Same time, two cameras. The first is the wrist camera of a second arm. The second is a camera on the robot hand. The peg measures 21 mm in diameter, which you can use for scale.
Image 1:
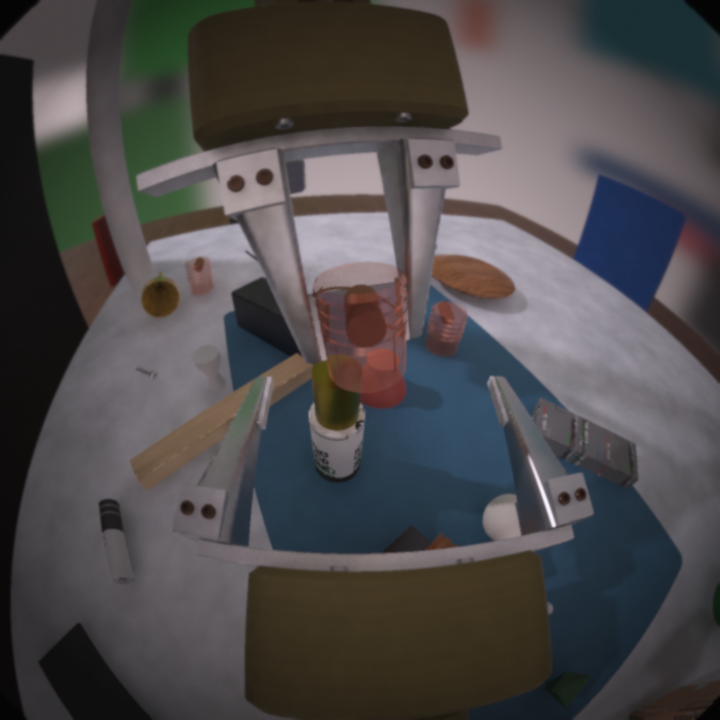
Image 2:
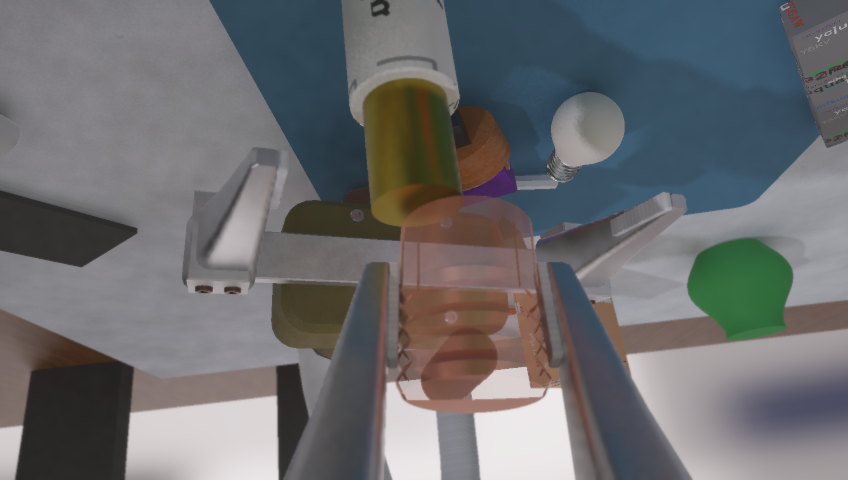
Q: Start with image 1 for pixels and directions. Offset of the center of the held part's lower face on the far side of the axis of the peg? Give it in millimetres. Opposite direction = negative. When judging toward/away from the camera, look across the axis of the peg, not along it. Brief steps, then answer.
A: Image 1: leading end at (367, 367), peg at (337, 370)
Image 2: leading end at (466, 231), peg at (417, 206)
Let g be the gap along the axis, d the offset away from image 1's camera, and s the offset to the right in image 1
s ≈ 12.1 mm
In image 1 it looks 1.4 mm out along the axis: 0.73 g + 0.68 d - 0.05 s = 1.4
In image 2 it looks 7.0 mm out along the axis: 0.89 g - 0.41 d + 0.17 s = 7.0
Solving: g = 4.6 mm, d = -2.0 mm
=> -2.0
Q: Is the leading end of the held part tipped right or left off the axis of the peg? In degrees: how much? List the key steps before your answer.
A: Leading end at (367, 367)
30 mm back along its center line: (360, 298)
If it were straight, that would be at (373, 301)
The difference has a component of 12.8 px left
At about 2.96 px/mm, that's 12.8 / 2.96 = 4.3 mm
Its back end leans asin(4.3 / 30) = 8° that way, so its leading end points right
=> Right, 8°
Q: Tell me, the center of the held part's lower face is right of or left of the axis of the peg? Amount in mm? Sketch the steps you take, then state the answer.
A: Leading end at (367, 367), peg at (337, 370)
Gap along the axis ≈ 4.6 mm
Pushed straight on, it lands at (366, 375)
Its miss has a component of 29.7 px right
Scale that way ≈ 2.45 px/mm
Offset = 29.7 / 2.45 = 12.1 mm
=> Right, 12.1 mm
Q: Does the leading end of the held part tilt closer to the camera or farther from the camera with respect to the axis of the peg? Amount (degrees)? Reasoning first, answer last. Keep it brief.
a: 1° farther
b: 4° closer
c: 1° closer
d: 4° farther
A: If it were straight, the held part would be seen about 48° from end-on
It's seen about 52° from end-on
Its back end leans 52 - 48 = 4° farther from the camera, so its leading end points closer to the camera
=> b
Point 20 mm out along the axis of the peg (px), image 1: (337, 331)
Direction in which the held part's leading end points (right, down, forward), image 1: [0.08, 0.78, 0.62]
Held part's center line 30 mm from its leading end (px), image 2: (471, 355)
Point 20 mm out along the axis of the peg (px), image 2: (428, 290)
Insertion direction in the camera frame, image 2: [-0.12, -0.91, 0.39]
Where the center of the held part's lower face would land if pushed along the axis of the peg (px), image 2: (463, 213)
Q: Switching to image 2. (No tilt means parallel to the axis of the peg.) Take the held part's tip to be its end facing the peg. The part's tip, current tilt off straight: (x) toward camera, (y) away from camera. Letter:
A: y
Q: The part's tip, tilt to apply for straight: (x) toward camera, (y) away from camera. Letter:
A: x
